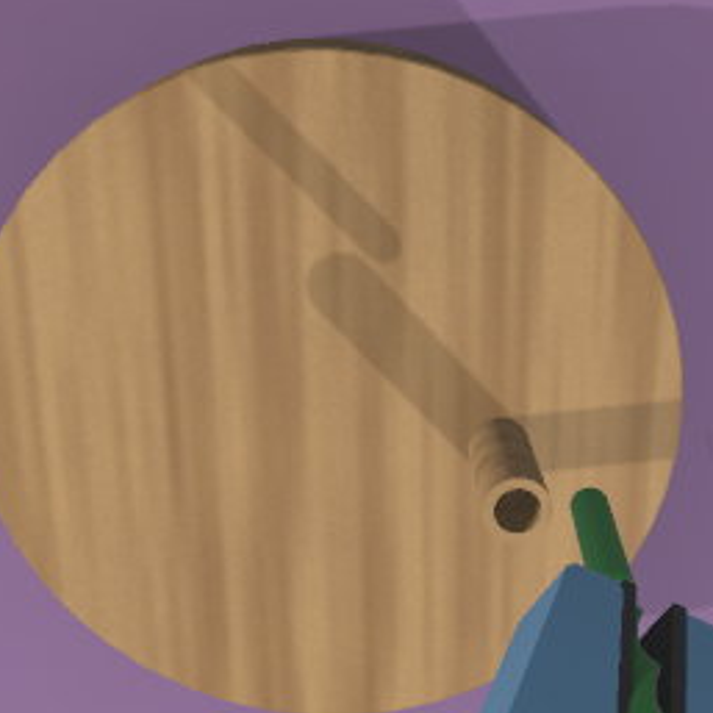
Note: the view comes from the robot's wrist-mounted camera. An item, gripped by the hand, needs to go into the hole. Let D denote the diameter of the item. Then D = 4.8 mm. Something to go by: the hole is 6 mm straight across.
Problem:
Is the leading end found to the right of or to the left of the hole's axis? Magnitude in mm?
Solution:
Right, 9 mm
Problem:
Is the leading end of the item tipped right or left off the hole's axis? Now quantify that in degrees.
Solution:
Right, 2.9°
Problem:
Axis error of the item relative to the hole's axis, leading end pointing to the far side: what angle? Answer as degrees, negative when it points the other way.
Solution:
0.0
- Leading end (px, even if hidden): (589, 504)
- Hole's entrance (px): (517, 511)
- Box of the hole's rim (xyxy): [494, 488, 541, 533]
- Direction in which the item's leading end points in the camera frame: [-0.17, -0.38, 0.91]
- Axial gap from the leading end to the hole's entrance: 3 mm
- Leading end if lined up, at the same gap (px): (520, 520)
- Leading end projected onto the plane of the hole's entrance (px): (585, 494)
